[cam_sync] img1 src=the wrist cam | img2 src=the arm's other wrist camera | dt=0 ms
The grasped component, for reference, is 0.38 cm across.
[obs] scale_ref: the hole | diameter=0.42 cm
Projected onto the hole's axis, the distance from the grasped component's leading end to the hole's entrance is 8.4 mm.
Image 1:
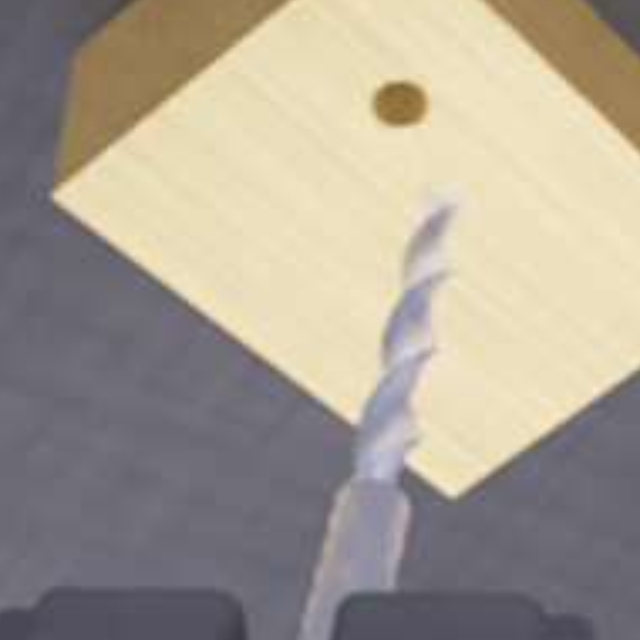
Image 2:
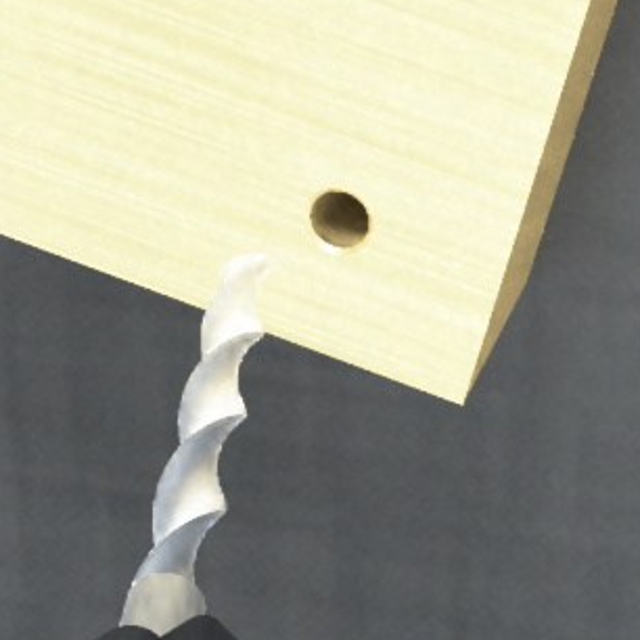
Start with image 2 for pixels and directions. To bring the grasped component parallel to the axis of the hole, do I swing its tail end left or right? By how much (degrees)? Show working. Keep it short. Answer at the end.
Leading end at [248, 266]
30 mm back along its center line: [183, 534]
If it were straight, that would be at [48, 511]
The difference has a component of 129.0 px right
At about 18.67 px/mm, that's 129.0 / 18.67 = 6.9 mm
Its tail end leans asin(6.9 / 30) = 13° that way, so its leading end points left
=> left, 13°
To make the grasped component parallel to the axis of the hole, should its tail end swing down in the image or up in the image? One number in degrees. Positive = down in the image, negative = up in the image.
-1
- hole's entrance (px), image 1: [400, 107]
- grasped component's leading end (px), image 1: [446, 195]
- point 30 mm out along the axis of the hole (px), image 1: [428, 381]
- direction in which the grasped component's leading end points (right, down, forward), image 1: [0.01, -0.44, 0.90]
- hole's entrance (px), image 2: [338, 221]
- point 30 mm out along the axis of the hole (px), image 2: [171, 441]
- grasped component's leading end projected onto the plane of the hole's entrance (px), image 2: [290, 214]
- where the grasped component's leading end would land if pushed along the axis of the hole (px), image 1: [437, 128]
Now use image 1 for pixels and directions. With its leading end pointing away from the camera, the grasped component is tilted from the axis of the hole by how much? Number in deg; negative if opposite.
9
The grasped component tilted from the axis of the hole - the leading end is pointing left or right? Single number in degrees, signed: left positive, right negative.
-10
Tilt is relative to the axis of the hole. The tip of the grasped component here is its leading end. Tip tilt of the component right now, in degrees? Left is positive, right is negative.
-10°
